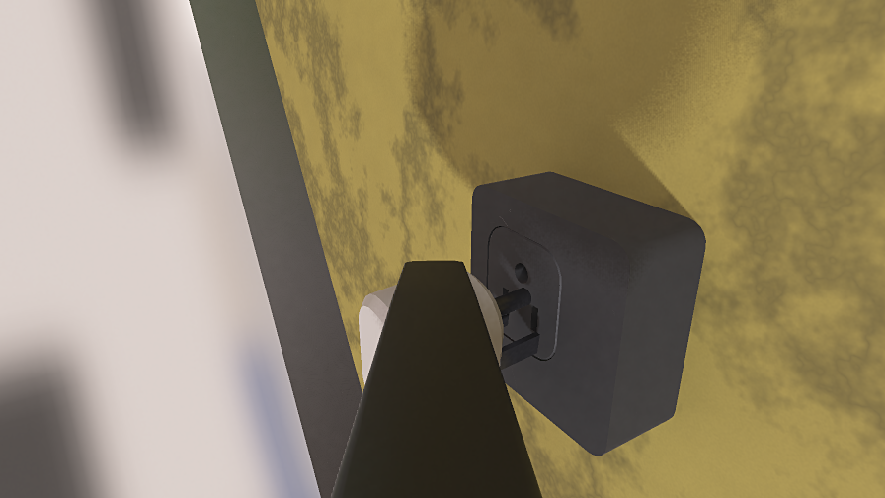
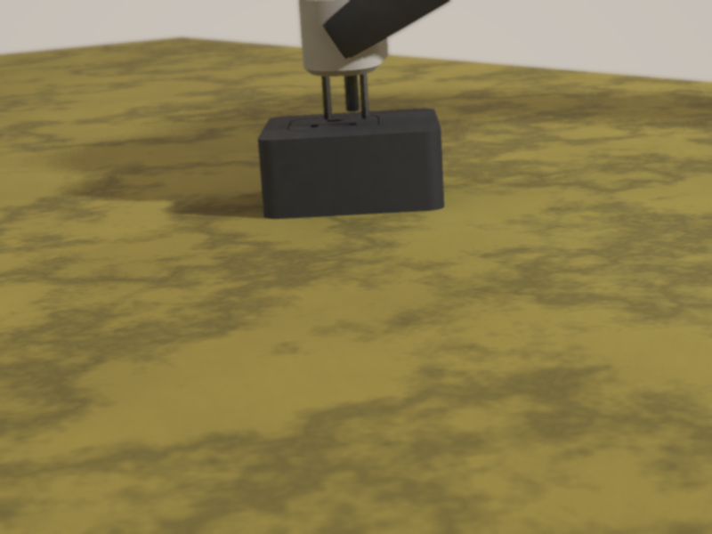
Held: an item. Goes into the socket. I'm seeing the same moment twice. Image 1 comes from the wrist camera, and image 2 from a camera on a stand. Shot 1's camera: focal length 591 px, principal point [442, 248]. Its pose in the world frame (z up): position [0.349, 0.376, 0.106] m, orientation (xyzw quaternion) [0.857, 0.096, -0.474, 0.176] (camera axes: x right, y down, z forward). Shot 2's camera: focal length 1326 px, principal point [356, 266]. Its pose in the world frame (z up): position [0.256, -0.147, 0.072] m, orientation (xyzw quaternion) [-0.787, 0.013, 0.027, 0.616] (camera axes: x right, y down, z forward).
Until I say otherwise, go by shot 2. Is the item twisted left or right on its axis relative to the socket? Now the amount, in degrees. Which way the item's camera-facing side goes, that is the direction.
Left, 10°
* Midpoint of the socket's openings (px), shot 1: [520, 292]
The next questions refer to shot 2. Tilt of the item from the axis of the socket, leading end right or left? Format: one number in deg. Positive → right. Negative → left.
0
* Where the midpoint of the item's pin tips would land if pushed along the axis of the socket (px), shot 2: [350, 123]
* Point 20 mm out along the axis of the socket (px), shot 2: [330, 63]
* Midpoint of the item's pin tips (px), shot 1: [524, 313]
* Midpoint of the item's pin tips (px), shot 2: [349, 114]
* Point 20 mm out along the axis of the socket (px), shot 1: [459, 312]
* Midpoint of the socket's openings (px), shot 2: [333, 122]
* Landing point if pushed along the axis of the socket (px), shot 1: [533, 310]
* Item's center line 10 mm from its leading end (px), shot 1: [494, 326]
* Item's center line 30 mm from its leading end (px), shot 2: [344, 24]
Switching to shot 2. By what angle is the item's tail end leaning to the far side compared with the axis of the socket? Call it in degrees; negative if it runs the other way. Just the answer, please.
-4
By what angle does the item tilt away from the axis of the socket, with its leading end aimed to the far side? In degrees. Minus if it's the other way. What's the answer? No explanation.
4
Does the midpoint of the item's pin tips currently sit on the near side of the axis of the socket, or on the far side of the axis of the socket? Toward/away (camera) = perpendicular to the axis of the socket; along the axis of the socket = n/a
Near side
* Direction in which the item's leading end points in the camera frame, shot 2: [0.06, 0.95, 0.31]
